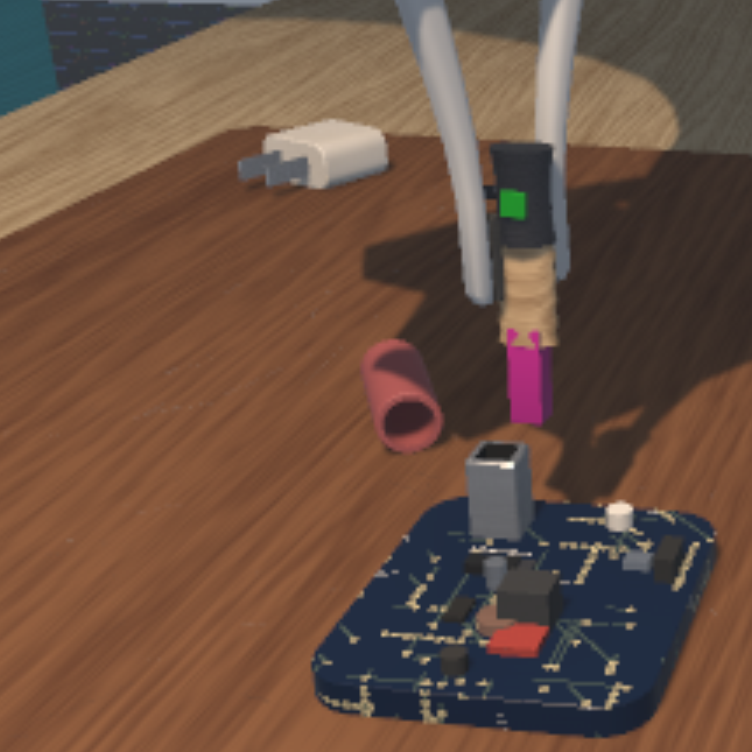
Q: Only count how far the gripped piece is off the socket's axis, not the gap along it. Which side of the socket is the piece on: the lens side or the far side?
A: the lens side
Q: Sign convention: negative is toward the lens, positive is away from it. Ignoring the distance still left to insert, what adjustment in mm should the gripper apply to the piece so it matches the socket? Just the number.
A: 2
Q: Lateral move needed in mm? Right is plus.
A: -7 mm
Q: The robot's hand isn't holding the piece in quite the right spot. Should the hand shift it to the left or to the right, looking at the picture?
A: It should shift it to the left.
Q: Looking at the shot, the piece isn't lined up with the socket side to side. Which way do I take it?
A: Left
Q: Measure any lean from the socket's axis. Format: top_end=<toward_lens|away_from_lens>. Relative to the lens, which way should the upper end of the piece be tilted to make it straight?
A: top_end=toward_lens
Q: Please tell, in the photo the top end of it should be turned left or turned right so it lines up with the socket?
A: left
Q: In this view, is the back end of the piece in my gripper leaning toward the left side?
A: No
